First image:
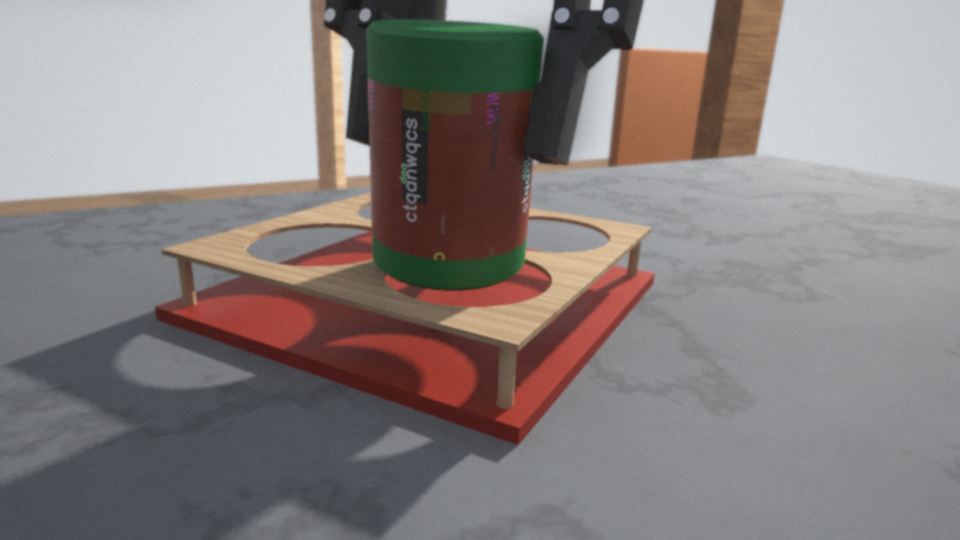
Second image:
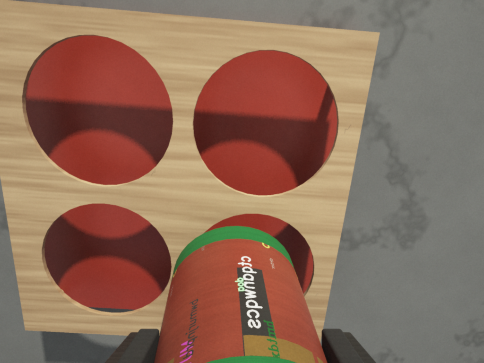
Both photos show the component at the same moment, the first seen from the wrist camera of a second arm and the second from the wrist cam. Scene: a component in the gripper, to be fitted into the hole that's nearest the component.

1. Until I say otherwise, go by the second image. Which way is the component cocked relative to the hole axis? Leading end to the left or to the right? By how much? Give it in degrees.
2.7 degrees left
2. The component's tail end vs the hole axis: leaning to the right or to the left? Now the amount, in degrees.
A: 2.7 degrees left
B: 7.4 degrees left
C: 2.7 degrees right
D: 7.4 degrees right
C
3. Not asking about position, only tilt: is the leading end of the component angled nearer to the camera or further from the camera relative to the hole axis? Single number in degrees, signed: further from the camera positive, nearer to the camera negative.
-4.9
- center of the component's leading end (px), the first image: (449,259)
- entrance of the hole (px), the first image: (468,274)
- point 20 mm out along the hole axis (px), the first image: (470,222)
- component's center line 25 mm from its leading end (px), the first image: (450,195)
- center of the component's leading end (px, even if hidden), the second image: (233,275)
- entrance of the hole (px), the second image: (251,271)
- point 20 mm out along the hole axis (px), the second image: (253,298)
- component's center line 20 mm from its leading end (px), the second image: (235,306)
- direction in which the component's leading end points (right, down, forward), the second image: [-0.06, -0.38, 0.92]
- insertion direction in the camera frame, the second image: [-0.01, -0.30, 0.95]
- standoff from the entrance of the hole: 4.3 mm
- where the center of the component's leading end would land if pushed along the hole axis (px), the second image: (233,270)
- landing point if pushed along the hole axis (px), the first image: (448,270)
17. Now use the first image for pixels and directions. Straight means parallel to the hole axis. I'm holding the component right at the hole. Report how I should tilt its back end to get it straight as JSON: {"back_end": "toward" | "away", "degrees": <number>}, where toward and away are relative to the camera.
{"back_end": "away", "degrees": 5.6}
